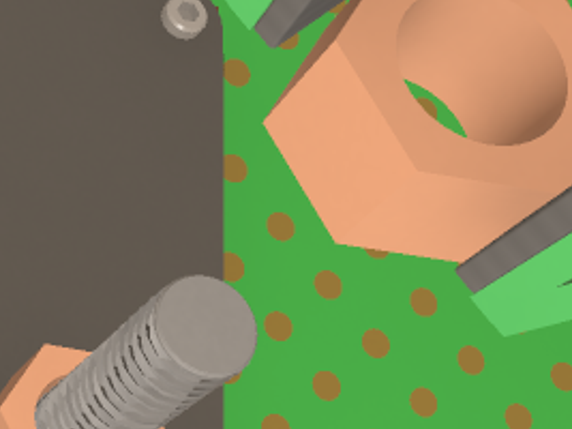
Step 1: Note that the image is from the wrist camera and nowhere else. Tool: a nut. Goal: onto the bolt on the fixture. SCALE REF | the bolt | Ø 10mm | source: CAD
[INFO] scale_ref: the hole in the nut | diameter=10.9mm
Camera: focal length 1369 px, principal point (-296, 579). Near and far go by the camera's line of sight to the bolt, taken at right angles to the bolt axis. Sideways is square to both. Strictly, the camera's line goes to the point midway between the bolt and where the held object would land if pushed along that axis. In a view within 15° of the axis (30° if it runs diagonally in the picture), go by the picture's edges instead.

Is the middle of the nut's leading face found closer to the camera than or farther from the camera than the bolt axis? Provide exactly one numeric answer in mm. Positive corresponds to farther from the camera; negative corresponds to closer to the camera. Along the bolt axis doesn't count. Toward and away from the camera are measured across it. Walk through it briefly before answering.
Leading end at (394, 146), bolt at (208, 324)
Gap along the axis ≈ 28.8 mm
Pushed straight on, it lands at (171, 332)
Its miss has a component of 33.1 px closer to the camera
Scale that way ≈ 9.83 px/mm
Offset = 33.1 / 9.83 = 3.4 mm
Answer: -3.4

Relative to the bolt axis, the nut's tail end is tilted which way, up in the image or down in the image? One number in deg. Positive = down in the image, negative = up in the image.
-3
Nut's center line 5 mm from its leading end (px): (444, 100)
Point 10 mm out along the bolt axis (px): (275, 270)
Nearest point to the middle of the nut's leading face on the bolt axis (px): (440, 138)
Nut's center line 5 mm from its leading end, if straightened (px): (448, 102)
